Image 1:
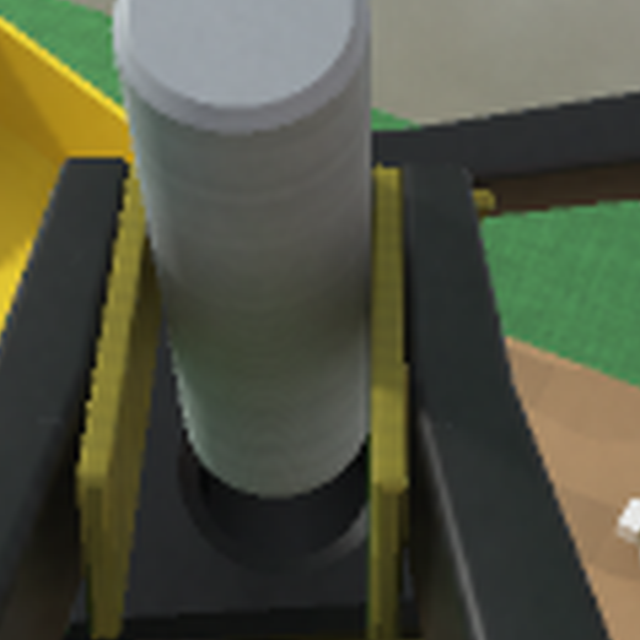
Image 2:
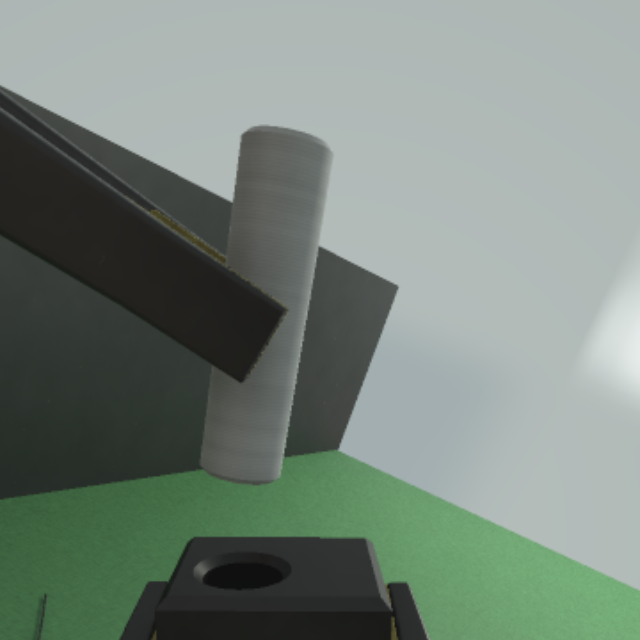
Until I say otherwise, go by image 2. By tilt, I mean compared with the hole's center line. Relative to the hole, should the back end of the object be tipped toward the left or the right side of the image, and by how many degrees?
Toward the left side, 10 degrees

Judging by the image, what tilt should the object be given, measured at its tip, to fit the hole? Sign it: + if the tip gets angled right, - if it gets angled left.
10°
